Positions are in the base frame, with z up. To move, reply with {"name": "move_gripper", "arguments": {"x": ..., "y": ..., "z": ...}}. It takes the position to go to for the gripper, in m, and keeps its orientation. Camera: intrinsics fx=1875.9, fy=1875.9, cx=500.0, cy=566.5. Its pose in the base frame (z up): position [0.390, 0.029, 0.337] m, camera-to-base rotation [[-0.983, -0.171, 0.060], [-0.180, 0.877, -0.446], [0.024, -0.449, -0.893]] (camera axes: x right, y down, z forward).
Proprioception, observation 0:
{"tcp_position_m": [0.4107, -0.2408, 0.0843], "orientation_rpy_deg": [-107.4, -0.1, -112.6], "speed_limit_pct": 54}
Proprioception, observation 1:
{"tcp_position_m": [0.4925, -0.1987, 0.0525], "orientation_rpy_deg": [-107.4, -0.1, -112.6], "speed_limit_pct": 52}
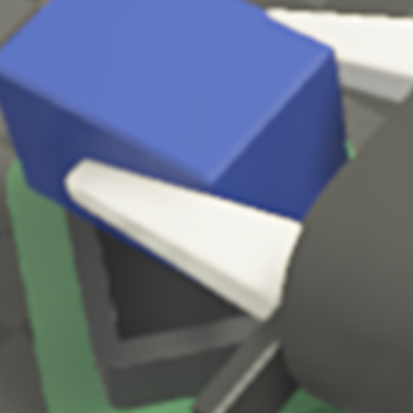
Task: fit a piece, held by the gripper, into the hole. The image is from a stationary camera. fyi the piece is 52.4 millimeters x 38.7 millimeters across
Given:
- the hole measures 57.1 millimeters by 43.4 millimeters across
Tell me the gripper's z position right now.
0.0525

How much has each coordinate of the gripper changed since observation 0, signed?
[0.0818, 0.0421, -0.0318]

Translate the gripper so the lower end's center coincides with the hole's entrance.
{"name": "move_gripper", "arguments": {"x": 0.4921, "y": -0.1996, "z": 0.0430}}

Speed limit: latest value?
52%

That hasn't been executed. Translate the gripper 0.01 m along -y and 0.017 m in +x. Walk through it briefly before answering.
Now at [0.4925, -0.1987, 0.0525]
Move by [0.0170, -0.0100, 0.0000]
x: 0.4925 + 0.0170 = 0.5095
y: -0.1987 - 0.0100 = -0.2087
z: 0.0525 + 0.0000 = 0.0525
So: {"name": "move_gripper", "arguments": {"x": 0.5095, "y": -0.2087, "z": 0.0525}}
